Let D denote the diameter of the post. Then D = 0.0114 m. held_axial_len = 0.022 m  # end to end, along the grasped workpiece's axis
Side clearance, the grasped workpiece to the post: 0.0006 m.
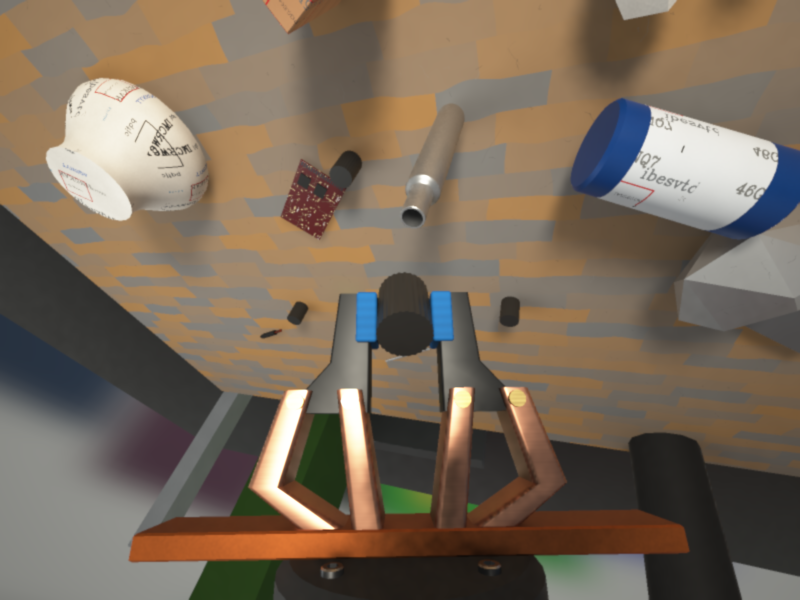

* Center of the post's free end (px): [412, 218]
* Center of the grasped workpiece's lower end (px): [403, 293]
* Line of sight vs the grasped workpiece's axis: 32 degrees
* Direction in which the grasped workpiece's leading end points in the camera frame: [-0.01, -0.56, 0.83]
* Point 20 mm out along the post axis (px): [400, 247]
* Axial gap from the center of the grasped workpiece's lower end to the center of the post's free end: 46.3 mm
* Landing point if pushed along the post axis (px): [429, 214]
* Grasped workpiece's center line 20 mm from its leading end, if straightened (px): [387, 341]

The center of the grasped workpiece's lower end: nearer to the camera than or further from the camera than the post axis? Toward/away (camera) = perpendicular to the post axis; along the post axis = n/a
Nearer

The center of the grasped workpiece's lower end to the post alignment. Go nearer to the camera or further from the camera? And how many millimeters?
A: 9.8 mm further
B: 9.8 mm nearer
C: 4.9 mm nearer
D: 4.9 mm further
D

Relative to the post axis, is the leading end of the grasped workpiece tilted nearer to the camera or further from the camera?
Further

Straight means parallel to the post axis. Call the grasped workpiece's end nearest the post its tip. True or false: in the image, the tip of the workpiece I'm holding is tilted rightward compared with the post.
False

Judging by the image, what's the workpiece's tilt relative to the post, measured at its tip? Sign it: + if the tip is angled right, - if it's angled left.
-10°
